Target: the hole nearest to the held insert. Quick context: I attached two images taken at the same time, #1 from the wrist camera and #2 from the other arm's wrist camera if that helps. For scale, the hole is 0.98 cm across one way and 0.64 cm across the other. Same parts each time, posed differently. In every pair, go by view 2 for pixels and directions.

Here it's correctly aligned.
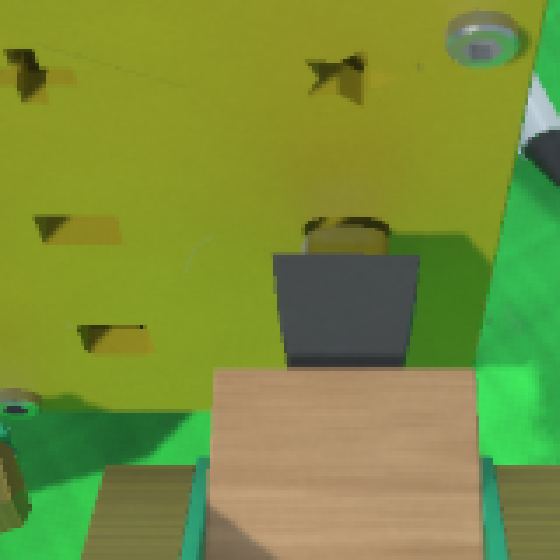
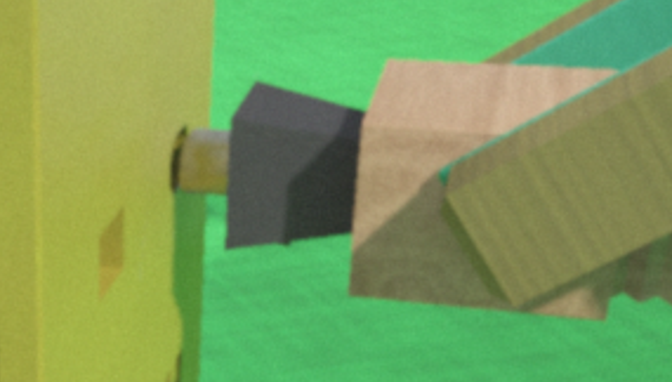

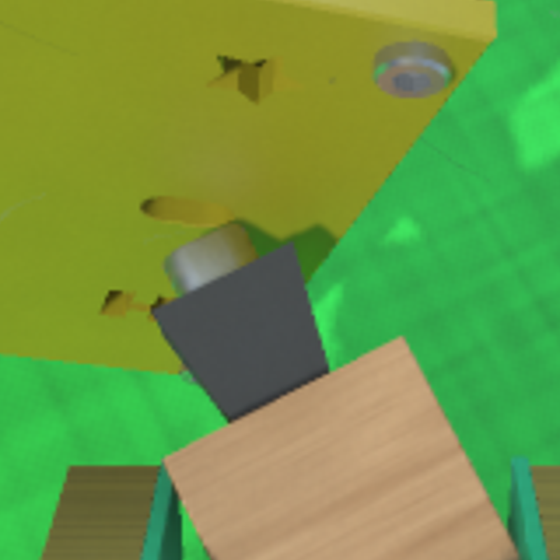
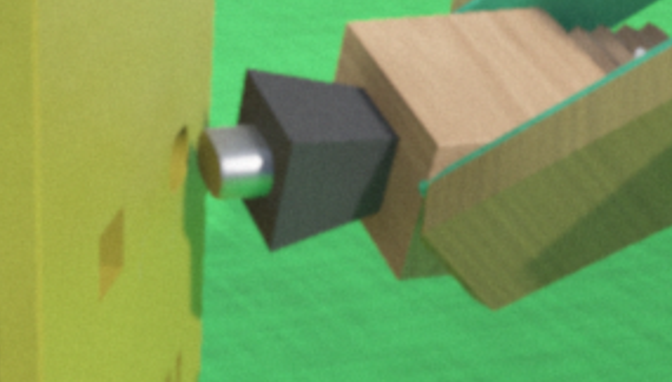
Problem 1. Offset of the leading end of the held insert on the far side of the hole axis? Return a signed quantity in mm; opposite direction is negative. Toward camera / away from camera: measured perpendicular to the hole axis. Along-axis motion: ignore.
2.2

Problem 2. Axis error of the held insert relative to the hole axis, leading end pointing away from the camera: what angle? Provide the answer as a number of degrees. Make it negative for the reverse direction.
-29

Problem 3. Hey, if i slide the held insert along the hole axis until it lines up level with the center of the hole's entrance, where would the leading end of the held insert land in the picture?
(183, 162)

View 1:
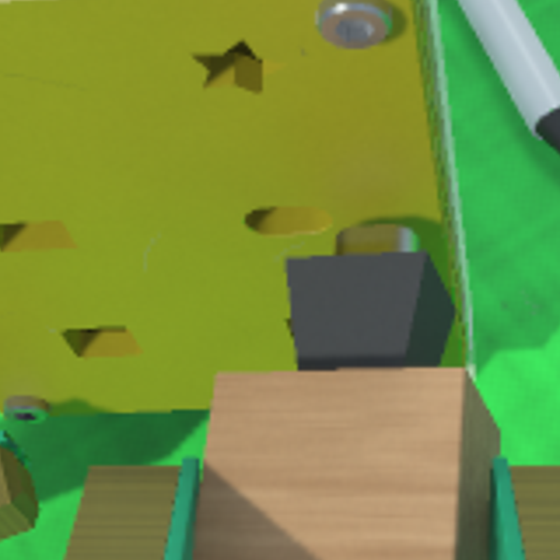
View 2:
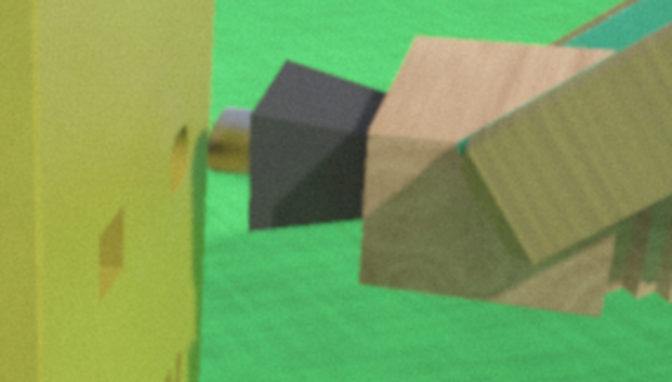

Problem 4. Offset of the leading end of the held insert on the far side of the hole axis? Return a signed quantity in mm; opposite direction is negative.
9.7

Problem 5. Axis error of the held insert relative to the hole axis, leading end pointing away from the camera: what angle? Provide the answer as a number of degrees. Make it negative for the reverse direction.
5

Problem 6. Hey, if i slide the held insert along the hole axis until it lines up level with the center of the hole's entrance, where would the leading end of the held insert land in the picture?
(197, 138)
